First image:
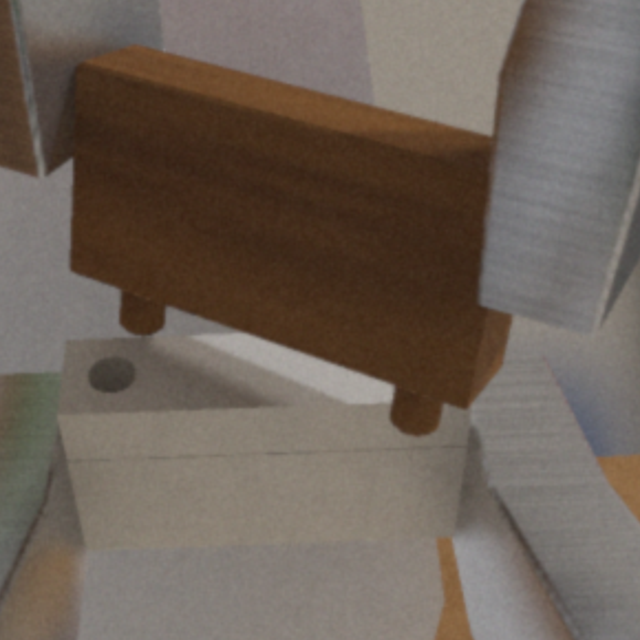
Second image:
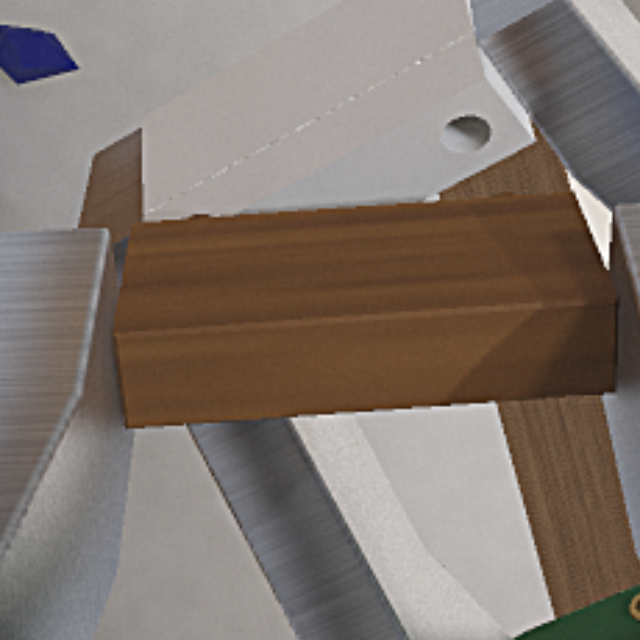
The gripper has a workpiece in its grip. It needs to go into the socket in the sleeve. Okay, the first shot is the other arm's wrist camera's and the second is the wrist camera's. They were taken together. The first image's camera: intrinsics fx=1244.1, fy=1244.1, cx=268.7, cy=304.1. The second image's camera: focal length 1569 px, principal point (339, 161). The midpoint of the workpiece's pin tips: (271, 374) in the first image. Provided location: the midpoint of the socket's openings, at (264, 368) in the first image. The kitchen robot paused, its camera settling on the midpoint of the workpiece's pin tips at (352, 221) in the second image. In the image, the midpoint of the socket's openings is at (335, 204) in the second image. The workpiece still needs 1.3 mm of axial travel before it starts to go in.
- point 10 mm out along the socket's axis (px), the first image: (261, 299)
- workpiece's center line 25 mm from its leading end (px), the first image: (299, 140)
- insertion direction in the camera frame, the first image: [0.02, 0.71, 0.70]
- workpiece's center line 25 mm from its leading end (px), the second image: (366, 345)
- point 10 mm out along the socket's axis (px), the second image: (345, 275)
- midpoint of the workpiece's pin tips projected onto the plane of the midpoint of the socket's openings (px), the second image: (351, 212)
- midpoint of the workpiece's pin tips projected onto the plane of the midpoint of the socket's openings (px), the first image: (271, 383)
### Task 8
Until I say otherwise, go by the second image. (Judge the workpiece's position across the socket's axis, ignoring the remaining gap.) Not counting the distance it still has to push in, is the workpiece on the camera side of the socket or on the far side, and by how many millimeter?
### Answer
On the far side, 1.5 mm.
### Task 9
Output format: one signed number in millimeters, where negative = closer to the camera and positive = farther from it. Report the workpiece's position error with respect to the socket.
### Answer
1.5
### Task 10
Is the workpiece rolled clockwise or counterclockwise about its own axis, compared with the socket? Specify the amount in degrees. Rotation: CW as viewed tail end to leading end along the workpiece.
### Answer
clockwise, 31 degrees
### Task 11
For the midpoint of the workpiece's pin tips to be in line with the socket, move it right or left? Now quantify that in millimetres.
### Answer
left, 1.5 mm
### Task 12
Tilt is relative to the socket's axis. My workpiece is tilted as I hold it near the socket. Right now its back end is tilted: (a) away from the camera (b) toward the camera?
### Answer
b
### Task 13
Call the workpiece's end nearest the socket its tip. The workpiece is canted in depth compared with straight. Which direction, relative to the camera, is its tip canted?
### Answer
Away from the camera
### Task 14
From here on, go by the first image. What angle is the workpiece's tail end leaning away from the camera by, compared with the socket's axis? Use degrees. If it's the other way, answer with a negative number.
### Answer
18
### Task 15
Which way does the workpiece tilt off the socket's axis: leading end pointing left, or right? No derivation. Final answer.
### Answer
left
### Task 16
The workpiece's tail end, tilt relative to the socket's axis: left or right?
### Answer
right
